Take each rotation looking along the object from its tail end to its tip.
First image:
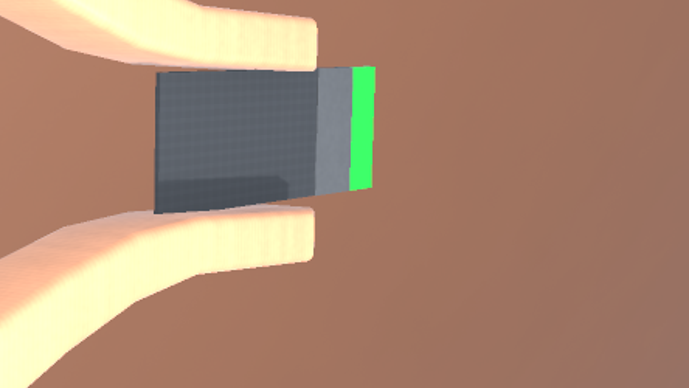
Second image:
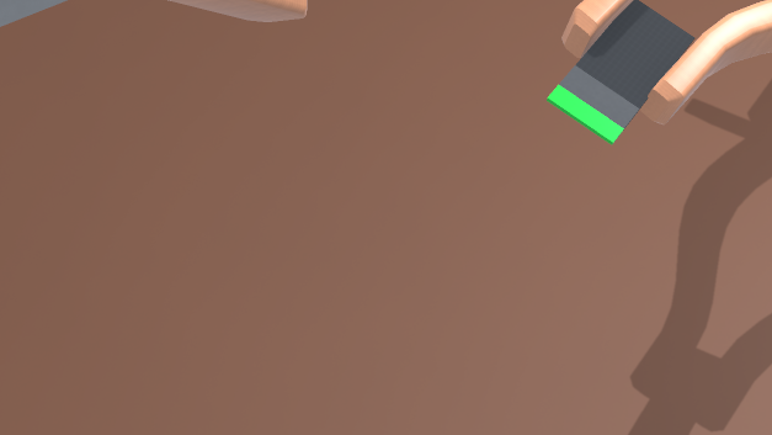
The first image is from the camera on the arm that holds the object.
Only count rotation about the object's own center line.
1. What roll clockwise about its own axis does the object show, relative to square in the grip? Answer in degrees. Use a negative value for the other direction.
5
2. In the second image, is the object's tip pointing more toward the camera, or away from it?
Toward
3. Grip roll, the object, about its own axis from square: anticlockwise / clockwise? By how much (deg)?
5 deg clockwise
